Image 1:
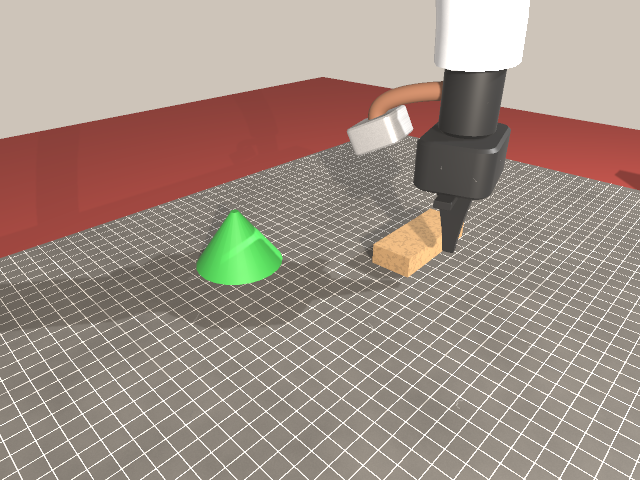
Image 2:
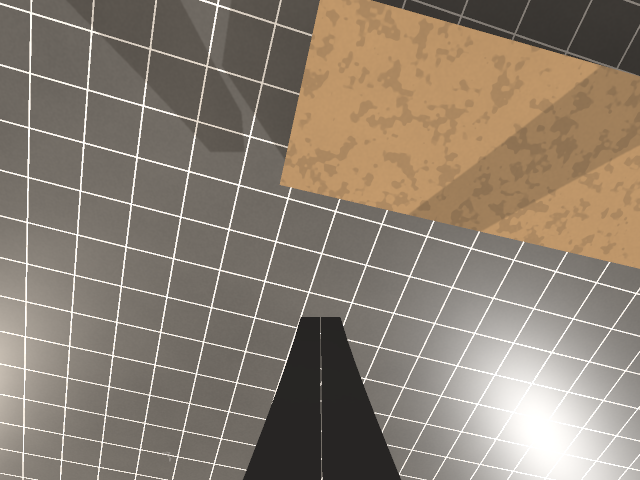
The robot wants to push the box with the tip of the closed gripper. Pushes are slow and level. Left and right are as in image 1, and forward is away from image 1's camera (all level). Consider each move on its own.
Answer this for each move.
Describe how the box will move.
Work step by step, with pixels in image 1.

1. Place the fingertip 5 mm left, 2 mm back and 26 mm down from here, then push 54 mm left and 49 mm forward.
Center of mass: [420, 240]
Path: [439, 276] to [373, 249]
Looking along the push, its line passes 41 mm left of the center of mass.
Pushing on the left turns it clockwise.
Answer: It slides, and turns clockwise by about 45° (seen from above).

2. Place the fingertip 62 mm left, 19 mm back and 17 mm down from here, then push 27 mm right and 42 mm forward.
Center of mass: [420, 240]
Path: [378, 278] to [402, 253]
Looking along the push, its line passes 1 mm left of the center of mass.
That leaves almost no lever to turn it.
Answer: It slides along with almost no turn.

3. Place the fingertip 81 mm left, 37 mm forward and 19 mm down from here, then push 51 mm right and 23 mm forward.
Center of mass: [420, 240]
Path: [352, 248] to [401, 236]
Looking along the push, its line passes 8 mm left of the center of mass.
The fingertip meets that side 66° from head-on, so it slides along it, and the force ends up right of the center of mass.
That turns it counterclockwise.
Answer: It slides, and turns counterclockwise by about 10° (seen from above).
